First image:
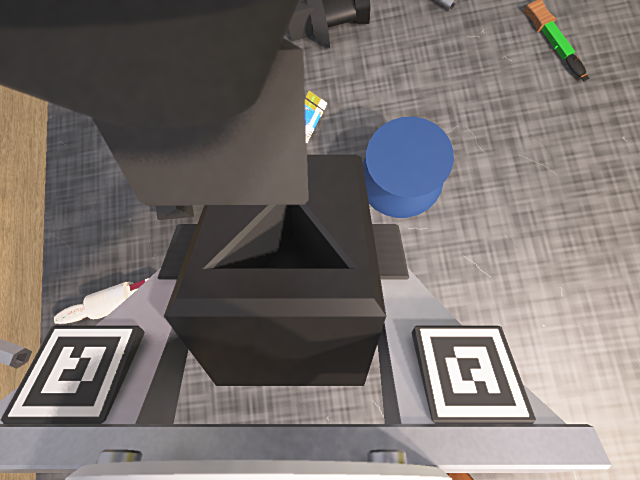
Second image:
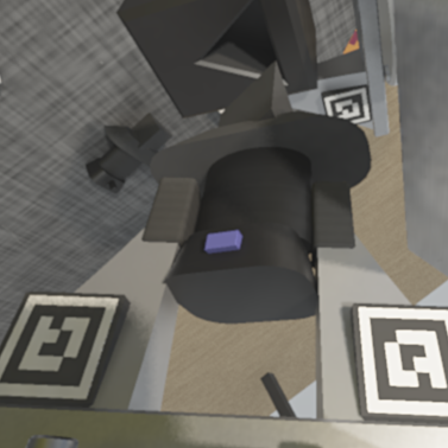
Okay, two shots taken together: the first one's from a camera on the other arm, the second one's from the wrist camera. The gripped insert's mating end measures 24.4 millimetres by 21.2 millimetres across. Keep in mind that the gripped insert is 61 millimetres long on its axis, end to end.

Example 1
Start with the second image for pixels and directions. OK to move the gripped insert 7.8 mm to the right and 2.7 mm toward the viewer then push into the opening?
No. That move goes the wrong way. Move the gripped insert 7.8 mm to the left and 2.7 mm toward the viewer. Then push it straight in.
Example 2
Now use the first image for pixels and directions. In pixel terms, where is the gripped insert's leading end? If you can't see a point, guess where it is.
(233, 177)
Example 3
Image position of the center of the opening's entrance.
(283, 235)
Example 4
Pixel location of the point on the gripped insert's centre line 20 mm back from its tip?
(198, 34)
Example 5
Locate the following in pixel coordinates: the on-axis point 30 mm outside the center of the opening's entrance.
(267, 101)
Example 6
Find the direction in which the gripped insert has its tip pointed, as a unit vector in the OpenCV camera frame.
[0.00, 0.67, 0.74]
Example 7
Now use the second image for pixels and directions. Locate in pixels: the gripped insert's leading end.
(265, 101)
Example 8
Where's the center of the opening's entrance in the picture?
(246, 50)
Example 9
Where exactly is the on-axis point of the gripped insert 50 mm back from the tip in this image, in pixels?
(249, 251)
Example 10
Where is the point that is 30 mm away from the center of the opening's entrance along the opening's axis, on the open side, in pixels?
(235, 110)
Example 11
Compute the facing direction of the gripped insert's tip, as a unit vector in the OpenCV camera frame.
[0.04, -0.79, 0.61]
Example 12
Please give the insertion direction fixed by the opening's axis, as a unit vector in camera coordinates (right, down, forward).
[0.04, -0.79, 0.61]
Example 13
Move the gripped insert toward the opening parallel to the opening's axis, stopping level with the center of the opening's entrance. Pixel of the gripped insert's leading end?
(269, 62)
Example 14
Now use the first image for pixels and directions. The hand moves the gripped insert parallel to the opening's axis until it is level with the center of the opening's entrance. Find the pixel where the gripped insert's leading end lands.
(253, 256)
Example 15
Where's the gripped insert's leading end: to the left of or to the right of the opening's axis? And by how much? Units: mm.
Left, 7.1 mm
